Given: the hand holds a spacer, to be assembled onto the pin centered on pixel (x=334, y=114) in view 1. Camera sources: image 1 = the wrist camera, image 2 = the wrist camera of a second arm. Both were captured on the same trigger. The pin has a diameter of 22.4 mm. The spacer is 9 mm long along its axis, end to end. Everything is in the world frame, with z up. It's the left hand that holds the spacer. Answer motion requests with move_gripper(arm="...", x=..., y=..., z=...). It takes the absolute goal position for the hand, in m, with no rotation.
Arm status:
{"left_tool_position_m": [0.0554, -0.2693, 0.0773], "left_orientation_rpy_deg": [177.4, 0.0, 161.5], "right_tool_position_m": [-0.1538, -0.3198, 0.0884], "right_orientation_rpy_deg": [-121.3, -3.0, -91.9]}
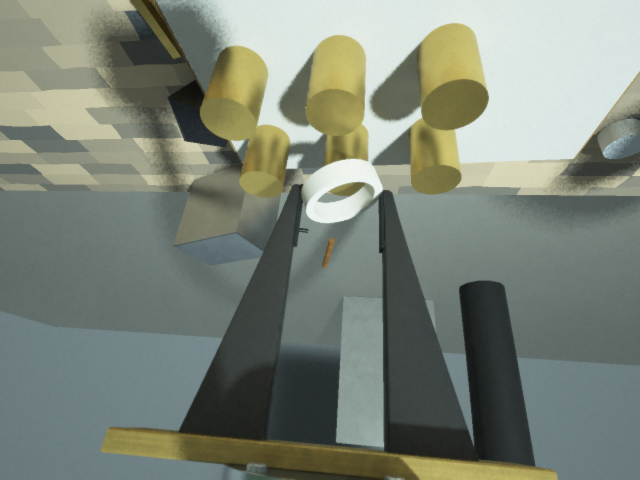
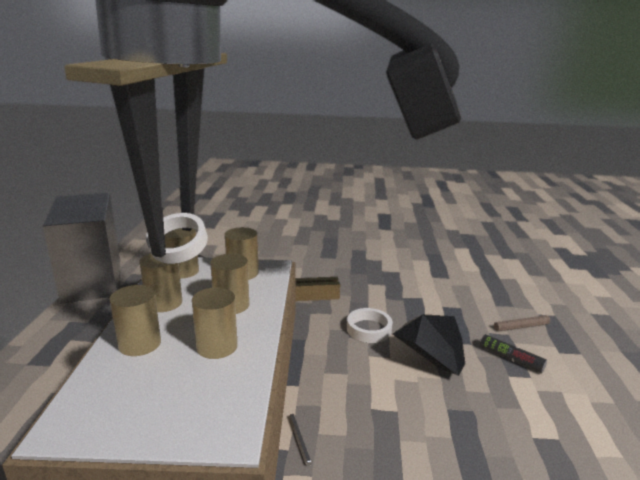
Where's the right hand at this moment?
[-0.1538, -0.3198, 0.0884]
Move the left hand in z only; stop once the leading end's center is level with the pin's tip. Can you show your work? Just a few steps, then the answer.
Now at [0.0554, -0.2693, 0.0773]
Move by [0.0000, 0.0000, -0.0109]
x: 0.0554 + 0.0000 = 0.0554
y: -0.2693 + 0.0000 = -0.2693
z: 0.0773 - 0.0109 = 0.0664
Answer: move_gripper(arm="left", x=0.0554, y=-0.2693, z=0.0664)
